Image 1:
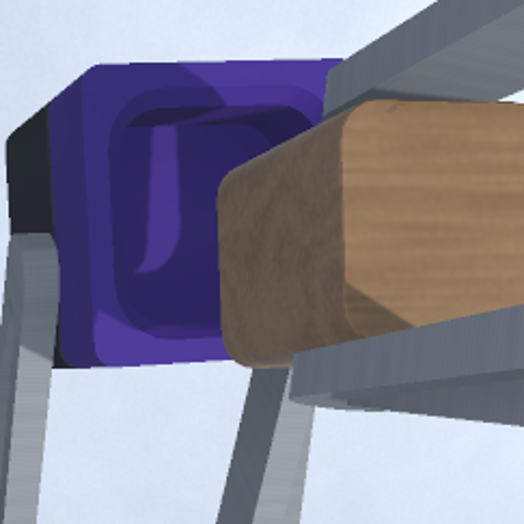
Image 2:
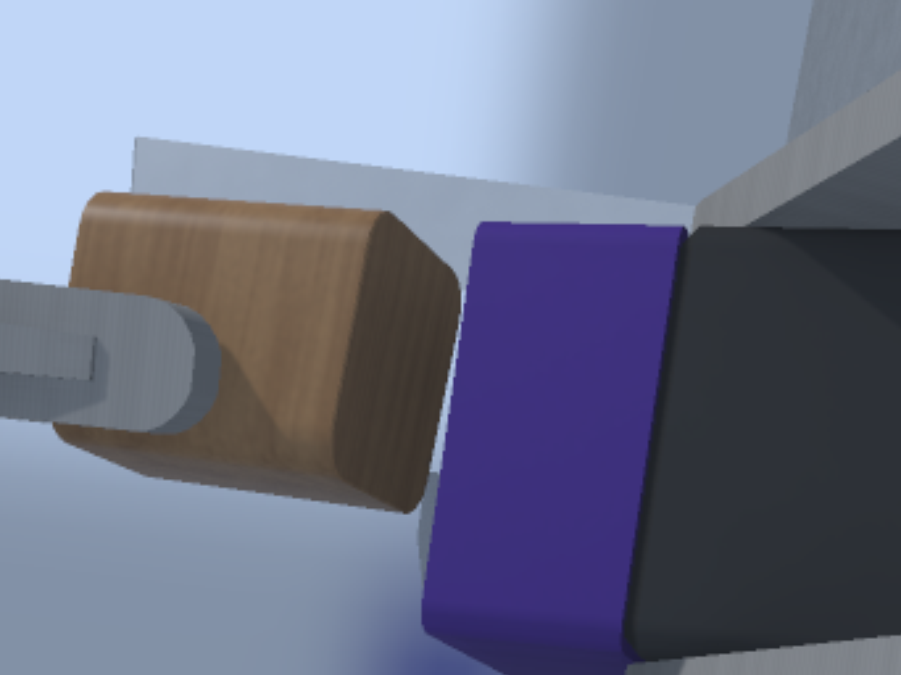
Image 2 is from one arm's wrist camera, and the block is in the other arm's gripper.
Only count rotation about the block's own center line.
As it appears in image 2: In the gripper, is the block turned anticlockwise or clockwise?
Clockwise
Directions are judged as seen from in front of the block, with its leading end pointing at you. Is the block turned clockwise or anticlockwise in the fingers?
Clockwise
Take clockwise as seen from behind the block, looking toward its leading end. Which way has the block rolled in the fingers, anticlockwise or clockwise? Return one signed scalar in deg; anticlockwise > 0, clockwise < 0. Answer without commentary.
9.5
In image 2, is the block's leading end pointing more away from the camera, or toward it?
Toward
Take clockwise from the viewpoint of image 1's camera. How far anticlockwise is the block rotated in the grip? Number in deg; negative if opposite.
9.5
